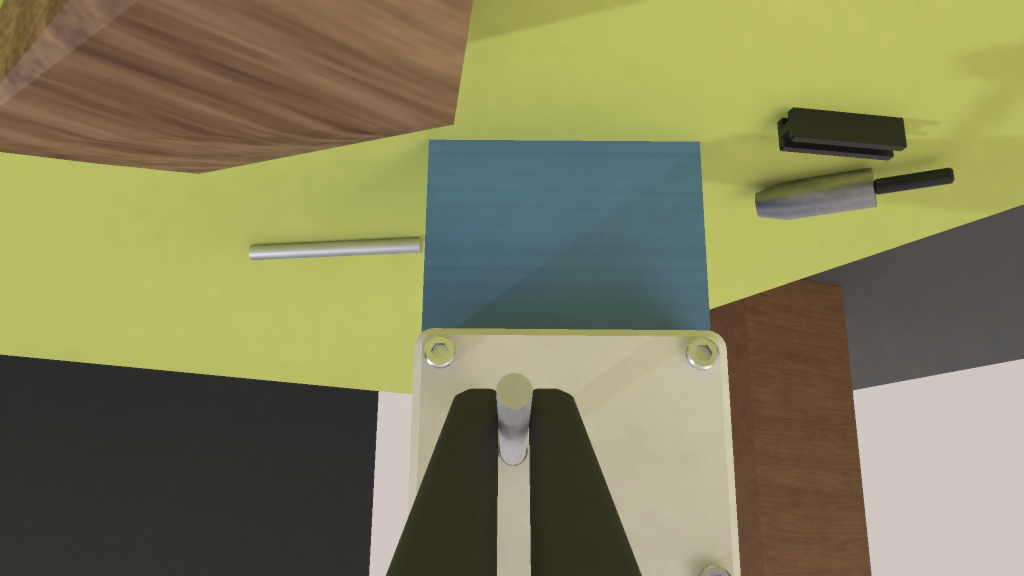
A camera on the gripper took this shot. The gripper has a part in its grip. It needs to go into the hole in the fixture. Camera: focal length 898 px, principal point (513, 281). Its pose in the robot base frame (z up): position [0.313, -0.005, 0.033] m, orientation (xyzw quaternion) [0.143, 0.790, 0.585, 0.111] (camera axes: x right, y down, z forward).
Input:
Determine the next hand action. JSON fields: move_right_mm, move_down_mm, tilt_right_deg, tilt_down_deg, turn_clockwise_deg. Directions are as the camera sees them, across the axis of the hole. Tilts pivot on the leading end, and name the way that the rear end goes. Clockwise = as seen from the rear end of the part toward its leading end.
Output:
{"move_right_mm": 0.0, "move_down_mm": -0.6, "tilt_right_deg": 0, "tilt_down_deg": 2, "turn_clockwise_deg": 0}
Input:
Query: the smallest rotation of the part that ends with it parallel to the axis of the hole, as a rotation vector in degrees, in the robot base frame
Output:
[-2, 1, 0]
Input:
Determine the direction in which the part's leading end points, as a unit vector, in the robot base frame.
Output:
[0.36, 0.93, 0.04]
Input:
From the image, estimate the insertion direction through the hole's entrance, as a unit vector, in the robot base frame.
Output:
[0.36, 0.93, 0.00]
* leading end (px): (513, 451)
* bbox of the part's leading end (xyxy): [500, 439, 525, 464]
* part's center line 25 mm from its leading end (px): (513, 429)
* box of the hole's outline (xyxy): [499, 435, 527, 464]
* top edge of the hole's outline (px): (513, 435)
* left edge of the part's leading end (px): (500, 451)
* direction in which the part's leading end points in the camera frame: [0.00, 0.33, 0.94]
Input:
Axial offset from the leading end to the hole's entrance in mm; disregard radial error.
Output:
Can't tell exactly when looking along the axis: about 0 to 12 mm. A side view would help.
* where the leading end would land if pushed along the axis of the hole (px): (513, 453)
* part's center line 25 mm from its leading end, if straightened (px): (512, 435)
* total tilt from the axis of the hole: 2°
